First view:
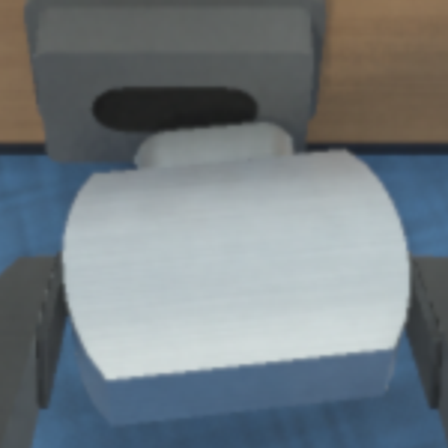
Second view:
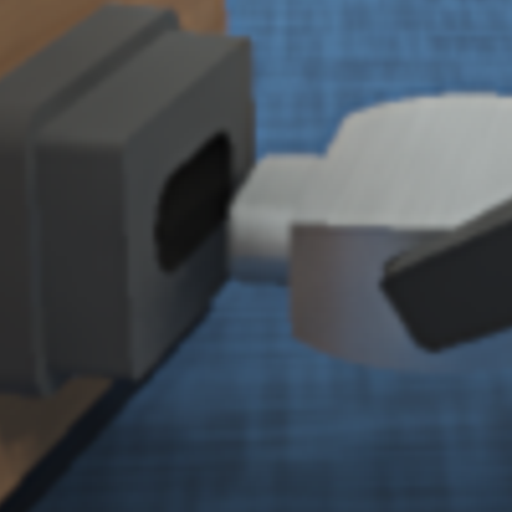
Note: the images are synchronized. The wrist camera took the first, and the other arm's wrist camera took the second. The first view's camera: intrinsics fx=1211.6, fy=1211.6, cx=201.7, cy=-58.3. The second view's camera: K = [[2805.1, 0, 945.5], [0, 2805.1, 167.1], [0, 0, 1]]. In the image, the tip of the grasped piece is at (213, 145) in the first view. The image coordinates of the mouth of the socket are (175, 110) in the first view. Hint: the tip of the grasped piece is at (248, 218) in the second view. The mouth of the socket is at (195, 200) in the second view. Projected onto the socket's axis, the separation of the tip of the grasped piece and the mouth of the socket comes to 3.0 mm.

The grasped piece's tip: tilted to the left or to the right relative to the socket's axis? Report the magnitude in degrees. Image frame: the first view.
7° left
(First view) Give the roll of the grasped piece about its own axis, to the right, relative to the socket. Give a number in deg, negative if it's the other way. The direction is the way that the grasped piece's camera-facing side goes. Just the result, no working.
0
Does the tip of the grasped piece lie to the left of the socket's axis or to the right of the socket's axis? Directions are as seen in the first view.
right
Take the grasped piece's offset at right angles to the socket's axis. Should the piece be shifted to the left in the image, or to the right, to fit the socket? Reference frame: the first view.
It should be shifted to the left.
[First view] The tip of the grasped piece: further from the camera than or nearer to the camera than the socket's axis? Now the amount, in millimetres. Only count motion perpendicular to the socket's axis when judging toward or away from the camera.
3 mm further
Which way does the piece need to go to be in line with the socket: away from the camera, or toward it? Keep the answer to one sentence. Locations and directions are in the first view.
It needs to go toward the camera.
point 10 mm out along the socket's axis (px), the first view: (173, 178)
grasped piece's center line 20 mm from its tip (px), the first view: (235, 291)
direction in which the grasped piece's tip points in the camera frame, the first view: [-0.12, -0.68, 0.73]
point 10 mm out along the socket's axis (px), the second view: (310, 209)
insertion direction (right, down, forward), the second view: [-1.00, -0.08, 0.06]
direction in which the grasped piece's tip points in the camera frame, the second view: [-1.00, -0.04, -0.05]
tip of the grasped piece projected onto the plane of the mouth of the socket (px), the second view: (214, 215)
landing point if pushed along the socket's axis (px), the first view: (213, 125)
